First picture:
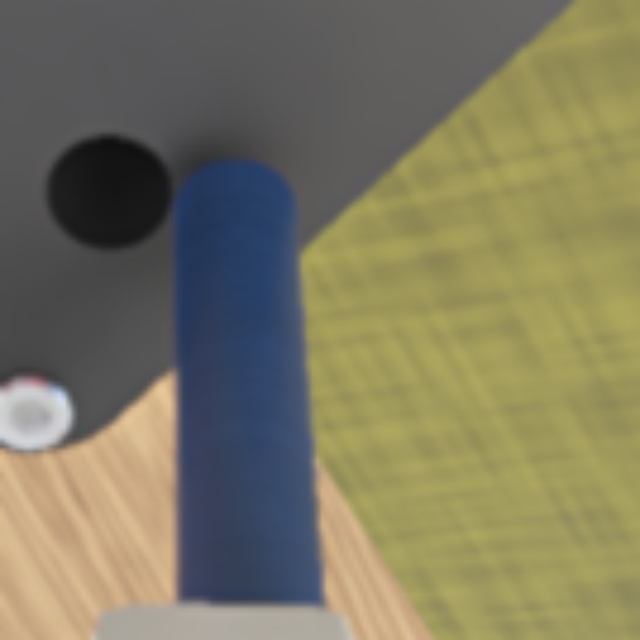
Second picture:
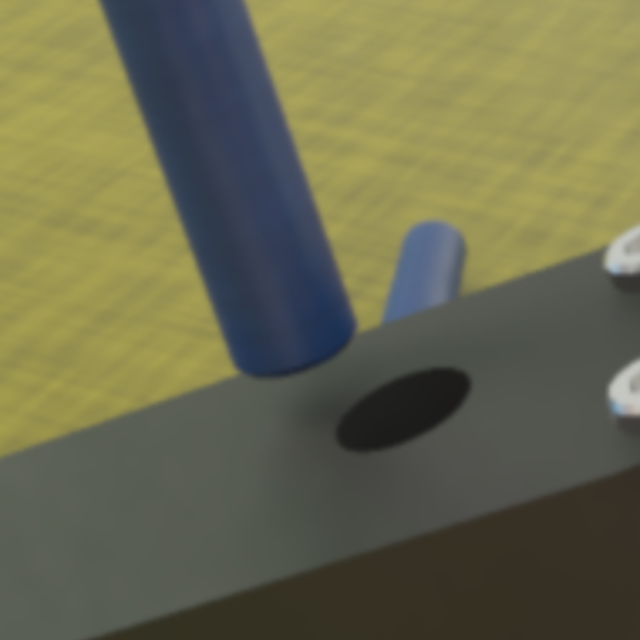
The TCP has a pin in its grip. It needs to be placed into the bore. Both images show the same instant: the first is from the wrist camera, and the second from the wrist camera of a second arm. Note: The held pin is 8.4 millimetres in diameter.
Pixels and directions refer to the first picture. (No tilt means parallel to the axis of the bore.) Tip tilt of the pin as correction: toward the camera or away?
As correction, the tip should be tilted 7° away from the camera.
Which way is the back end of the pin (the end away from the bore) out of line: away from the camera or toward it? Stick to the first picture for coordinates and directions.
Away from the camera
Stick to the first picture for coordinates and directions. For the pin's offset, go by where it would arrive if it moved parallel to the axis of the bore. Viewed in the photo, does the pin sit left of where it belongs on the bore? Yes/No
No
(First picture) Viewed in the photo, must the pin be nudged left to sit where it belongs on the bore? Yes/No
Yes
